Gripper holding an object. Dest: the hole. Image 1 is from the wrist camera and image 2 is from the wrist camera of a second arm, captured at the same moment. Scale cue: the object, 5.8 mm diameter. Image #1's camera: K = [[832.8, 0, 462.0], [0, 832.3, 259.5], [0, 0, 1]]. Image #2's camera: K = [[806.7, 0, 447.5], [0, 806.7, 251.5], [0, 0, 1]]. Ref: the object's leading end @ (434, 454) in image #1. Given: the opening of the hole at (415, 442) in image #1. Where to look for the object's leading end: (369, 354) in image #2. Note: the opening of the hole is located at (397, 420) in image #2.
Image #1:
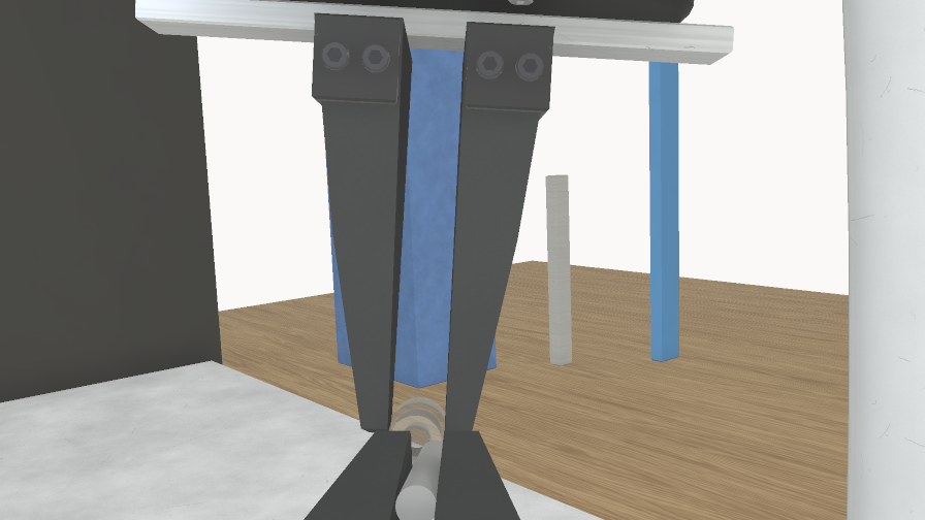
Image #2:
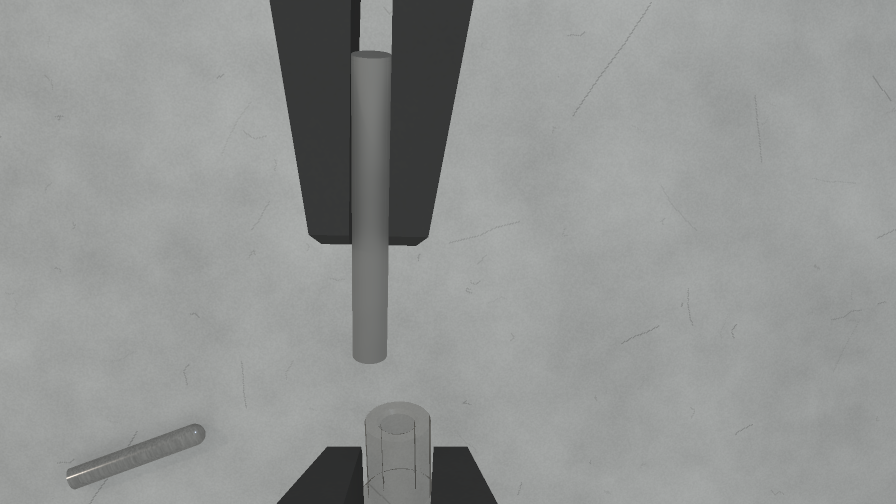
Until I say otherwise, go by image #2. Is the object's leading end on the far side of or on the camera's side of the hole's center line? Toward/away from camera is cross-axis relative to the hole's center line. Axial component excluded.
far side

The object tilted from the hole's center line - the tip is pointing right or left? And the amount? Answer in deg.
left, 2°

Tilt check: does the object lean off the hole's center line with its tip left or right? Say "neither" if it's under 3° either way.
neither

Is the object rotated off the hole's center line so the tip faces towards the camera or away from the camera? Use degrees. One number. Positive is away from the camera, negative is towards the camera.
0

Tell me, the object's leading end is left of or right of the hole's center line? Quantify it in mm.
left, 4 mm
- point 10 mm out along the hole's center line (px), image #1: (413, 448)
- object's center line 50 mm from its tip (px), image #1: (416, 505)
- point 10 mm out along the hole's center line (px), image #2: (396, 372)
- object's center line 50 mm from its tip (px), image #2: (371, 57)
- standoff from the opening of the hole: 13 mm
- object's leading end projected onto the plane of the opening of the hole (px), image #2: (372, 418)
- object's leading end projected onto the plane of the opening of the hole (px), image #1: (435, 446)

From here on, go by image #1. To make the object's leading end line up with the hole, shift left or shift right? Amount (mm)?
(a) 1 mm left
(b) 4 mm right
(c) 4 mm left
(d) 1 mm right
c

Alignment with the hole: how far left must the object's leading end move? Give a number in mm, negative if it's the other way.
4
